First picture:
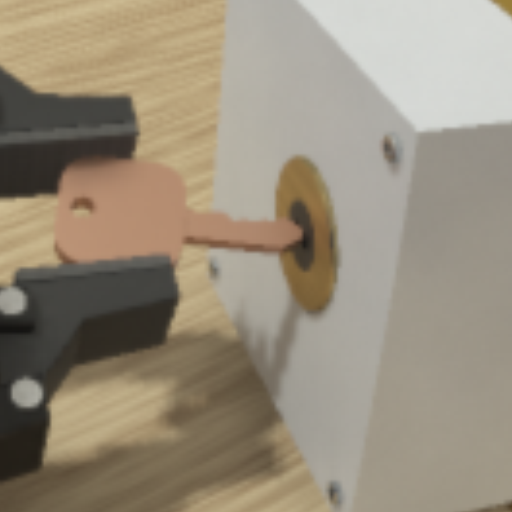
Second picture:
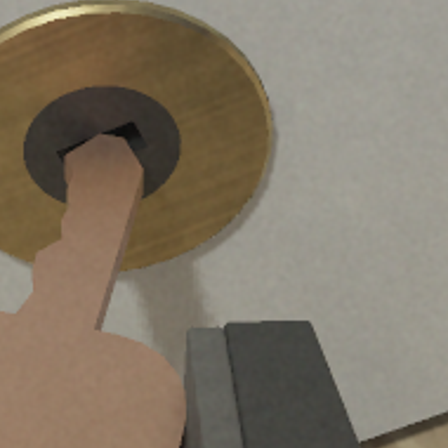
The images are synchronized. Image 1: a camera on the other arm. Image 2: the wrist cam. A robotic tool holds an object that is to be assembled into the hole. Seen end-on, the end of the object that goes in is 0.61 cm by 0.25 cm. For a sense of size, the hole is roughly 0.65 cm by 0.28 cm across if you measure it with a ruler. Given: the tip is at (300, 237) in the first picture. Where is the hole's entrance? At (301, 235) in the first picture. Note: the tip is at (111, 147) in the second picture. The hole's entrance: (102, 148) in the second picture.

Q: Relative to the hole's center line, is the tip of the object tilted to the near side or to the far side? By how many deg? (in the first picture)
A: near side, 11.5 degrees

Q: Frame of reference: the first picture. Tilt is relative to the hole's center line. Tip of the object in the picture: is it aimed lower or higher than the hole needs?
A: lower

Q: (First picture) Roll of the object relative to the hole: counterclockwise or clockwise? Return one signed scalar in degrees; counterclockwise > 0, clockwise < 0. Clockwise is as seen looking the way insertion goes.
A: -25.7

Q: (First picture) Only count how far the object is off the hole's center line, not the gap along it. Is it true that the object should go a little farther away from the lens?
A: Yes
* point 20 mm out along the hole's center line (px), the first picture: (186, 249)
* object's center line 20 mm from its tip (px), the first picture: (180, 224)
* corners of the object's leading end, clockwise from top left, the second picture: (100, 133), (123, 137), (123, 161), (99, 157)
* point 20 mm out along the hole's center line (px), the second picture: (123, 339)
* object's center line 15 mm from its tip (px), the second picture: (64, 290)
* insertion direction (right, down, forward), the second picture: [-0.02, -0.51, 0.86]
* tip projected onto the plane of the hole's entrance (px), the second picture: (111, 143)
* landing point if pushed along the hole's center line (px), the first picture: (303, 237)

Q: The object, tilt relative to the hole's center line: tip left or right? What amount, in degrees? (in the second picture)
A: right, 17.4 degrees

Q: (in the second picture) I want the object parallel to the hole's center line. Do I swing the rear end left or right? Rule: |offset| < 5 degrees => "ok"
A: right
